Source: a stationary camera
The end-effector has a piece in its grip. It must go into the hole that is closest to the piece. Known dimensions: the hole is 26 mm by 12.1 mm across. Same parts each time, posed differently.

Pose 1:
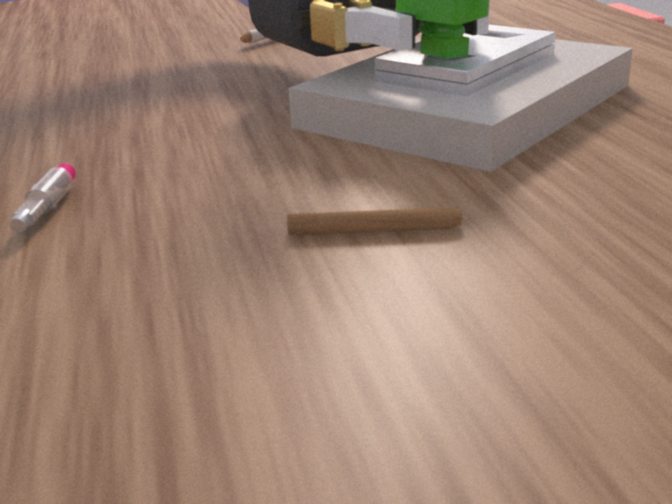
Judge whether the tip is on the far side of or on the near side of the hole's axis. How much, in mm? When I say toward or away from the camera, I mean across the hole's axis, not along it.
near side, 5 mm
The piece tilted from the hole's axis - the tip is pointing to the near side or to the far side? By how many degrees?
near side, 1°
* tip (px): [439, 54]

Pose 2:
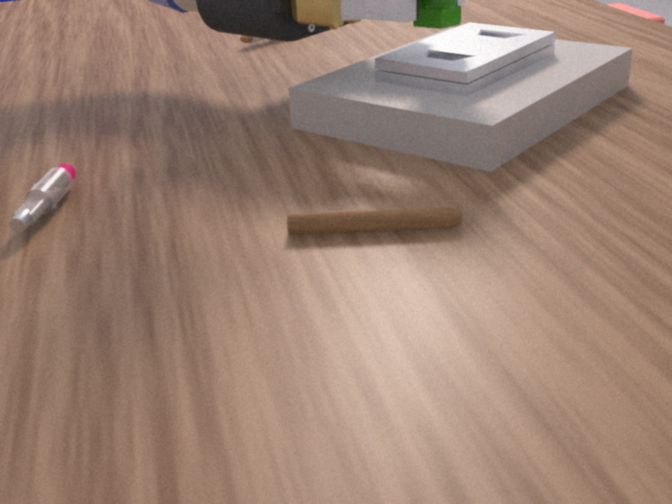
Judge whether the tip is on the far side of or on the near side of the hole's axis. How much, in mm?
far side, 4 mm
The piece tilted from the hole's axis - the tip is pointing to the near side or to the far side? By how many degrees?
0°
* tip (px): [432, 25]

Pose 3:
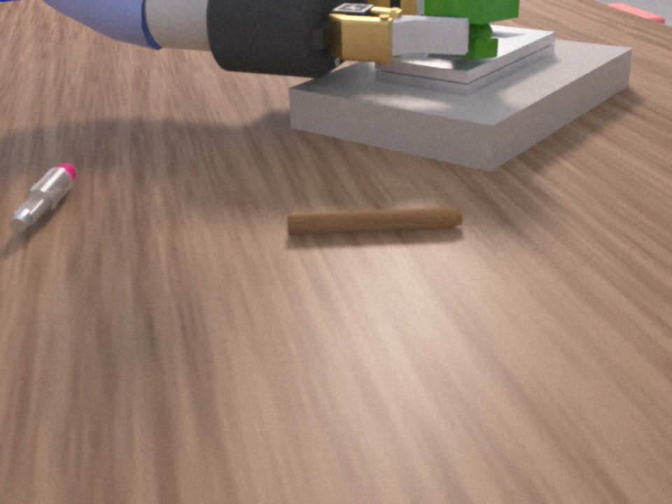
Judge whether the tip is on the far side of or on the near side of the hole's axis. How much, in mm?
near side, 7 mm
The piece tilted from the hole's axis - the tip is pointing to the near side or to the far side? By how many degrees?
near side, 3°
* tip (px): [468, 55]

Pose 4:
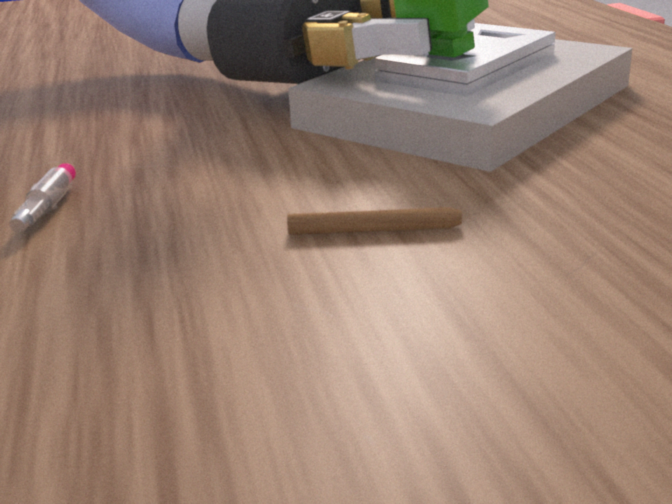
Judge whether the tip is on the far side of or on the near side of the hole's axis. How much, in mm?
far side, 2 mm
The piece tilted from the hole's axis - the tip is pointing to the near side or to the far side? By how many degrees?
far side, 10°
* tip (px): [447, 51]
